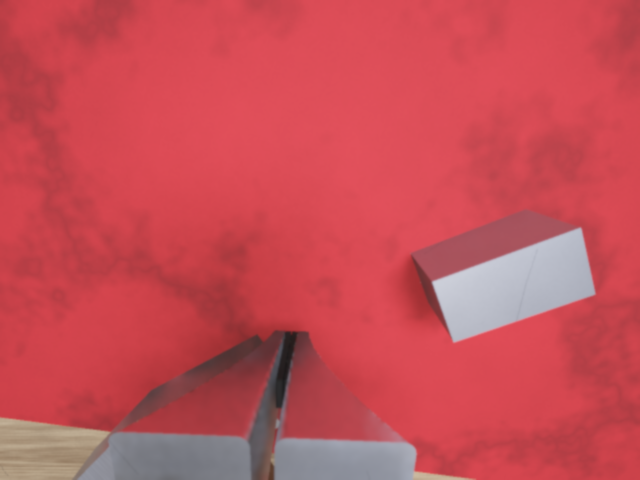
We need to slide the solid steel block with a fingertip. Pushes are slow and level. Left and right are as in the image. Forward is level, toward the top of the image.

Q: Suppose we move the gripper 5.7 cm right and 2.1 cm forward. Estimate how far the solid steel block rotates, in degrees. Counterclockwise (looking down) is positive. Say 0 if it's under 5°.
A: 0
